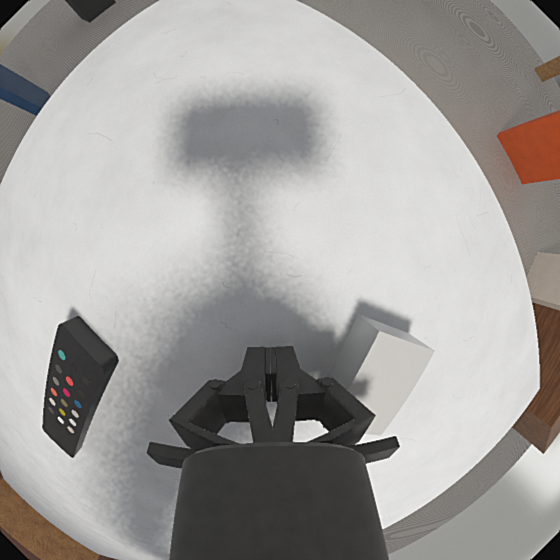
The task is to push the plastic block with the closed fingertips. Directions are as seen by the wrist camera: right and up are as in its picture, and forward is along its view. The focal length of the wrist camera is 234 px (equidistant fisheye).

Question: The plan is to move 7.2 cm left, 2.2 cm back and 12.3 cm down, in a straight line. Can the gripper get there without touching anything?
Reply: Yes.

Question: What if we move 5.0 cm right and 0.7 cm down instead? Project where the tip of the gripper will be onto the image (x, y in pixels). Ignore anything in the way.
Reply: [362, 371]
